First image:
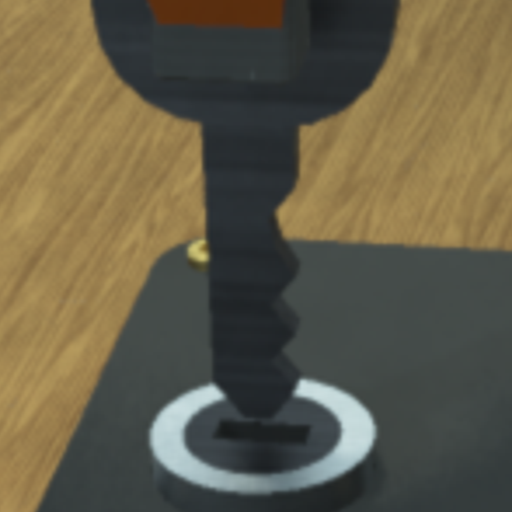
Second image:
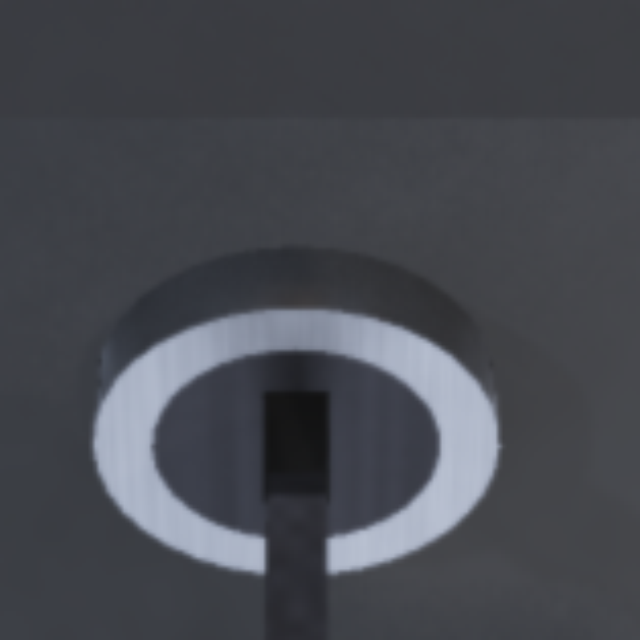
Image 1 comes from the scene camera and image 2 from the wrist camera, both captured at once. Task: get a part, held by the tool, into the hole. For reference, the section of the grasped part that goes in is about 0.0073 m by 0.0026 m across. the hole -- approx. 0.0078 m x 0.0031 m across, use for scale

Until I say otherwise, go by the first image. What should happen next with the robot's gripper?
It's lined up and straight, so push it straight in.
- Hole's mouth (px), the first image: (262, 432)
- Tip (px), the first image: (261, 411)
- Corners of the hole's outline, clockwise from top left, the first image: (219, 420), (311, 426), (305, 445), (212, 439)
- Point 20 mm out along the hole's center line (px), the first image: (253, 216)
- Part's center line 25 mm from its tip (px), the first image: (250, 135)
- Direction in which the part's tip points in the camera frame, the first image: [0.05, 0.88, 0.48]
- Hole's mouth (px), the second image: (296, 447)
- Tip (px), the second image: (296, 487)
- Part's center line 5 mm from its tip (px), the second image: (296, 590)
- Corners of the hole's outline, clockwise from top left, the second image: (261, 390), (330, 390), (329, 502), (263, 502)
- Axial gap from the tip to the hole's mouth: 2.1 mm
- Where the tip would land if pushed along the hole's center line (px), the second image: (296, 447)
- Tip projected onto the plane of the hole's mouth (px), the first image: (262, 432)
